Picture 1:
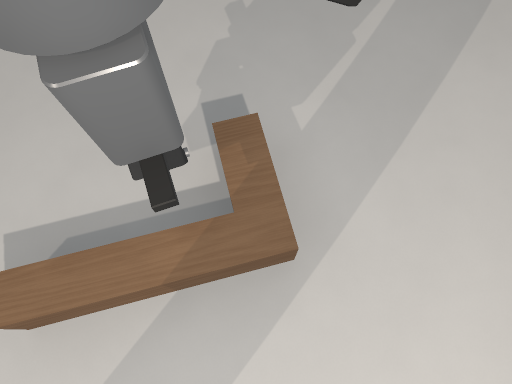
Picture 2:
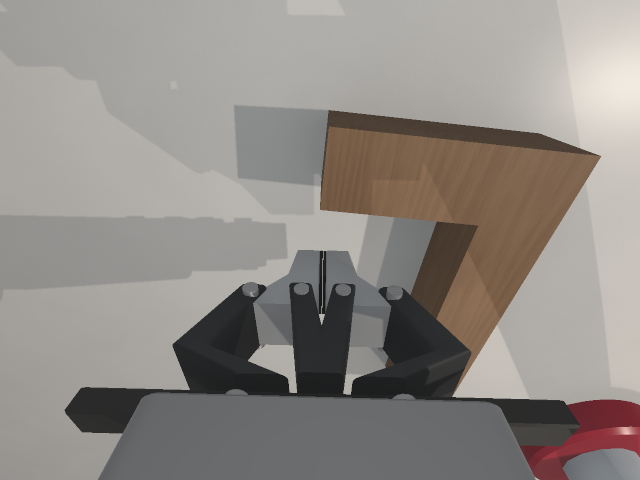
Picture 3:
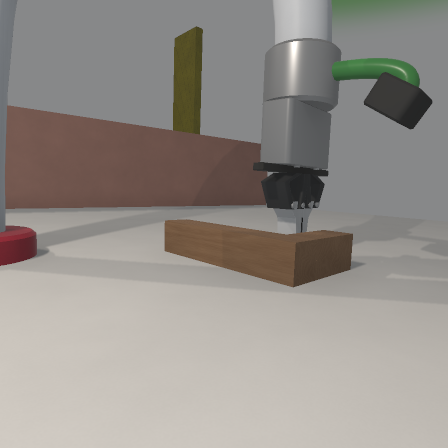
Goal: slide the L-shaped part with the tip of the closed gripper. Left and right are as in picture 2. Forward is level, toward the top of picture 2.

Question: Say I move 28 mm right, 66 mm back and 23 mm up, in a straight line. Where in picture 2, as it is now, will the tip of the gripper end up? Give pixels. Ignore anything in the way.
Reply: [384, 421]

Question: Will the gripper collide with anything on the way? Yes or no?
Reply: No
